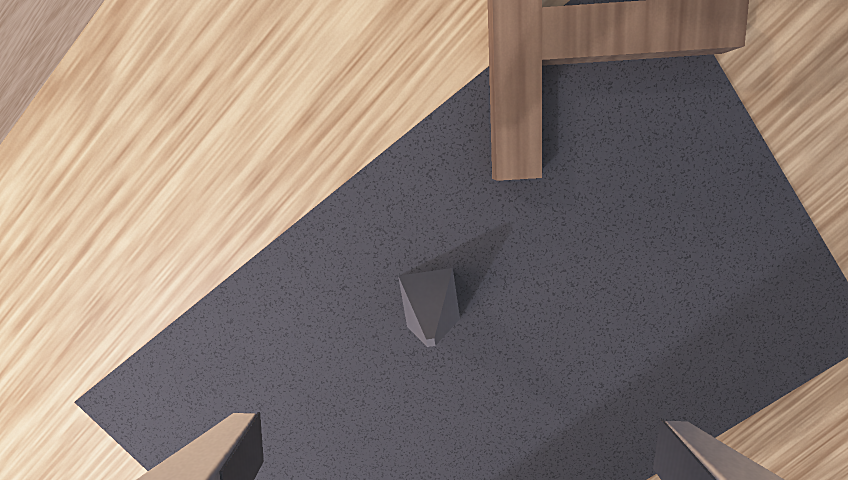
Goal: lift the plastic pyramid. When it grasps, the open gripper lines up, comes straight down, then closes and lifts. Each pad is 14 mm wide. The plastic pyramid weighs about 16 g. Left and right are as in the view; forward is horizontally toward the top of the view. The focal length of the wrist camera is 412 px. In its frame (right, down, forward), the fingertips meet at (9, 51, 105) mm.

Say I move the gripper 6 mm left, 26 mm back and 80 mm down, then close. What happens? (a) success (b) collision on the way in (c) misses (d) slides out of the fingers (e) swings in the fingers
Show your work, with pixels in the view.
Open fingertips: (321, 368) and (539, 372)
Their height above the table: 40 mm
Way in: clear.
Between the pads: nothing. They close 8 mm to the side of it.
Answer: c

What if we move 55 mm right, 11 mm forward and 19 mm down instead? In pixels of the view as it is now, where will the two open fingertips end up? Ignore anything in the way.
(473, 361) and (813, 367)

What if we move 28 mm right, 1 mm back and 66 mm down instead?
(392, 331) and (636, 335)

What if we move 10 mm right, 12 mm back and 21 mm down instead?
(322, 427) and (646, 432)

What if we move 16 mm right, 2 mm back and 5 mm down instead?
(330, 430) and (705, 437)

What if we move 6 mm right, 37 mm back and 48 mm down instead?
(333, 436) and (592, 441)

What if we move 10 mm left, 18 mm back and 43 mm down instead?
(285, 399) and (559, 404)
